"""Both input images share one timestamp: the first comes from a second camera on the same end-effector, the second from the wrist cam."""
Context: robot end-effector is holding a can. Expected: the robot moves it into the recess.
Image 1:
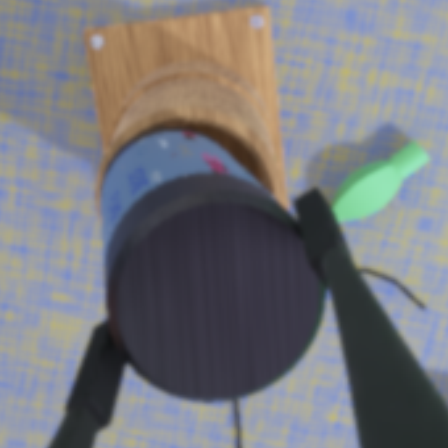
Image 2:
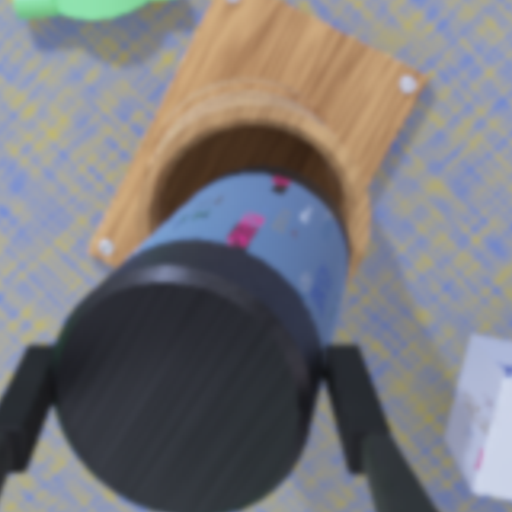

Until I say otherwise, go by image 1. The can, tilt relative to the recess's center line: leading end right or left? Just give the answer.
left
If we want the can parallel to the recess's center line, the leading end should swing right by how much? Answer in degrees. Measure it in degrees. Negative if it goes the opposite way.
8
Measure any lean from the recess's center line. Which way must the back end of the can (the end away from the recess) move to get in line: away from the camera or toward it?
Away from the camera
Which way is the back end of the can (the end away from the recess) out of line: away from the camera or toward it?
Toward it
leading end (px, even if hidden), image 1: (169, 193)
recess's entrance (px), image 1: (188, 198)
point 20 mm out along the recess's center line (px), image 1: (186, 221)
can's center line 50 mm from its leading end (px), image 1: (189, 236)
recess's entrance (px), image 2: (252, 221)
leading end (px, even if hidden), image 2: (265, 247)
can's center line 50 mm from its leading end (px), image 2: (228, 308)
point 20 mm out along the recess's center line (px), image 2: (255, 239)
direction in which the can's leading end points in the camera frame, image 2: [0.26, -0.23, 0.94]
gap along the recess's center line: 4 mm
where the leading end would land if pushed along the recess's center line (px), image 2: (264, 244)
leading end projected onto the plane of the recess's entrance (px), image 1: (170, 189)
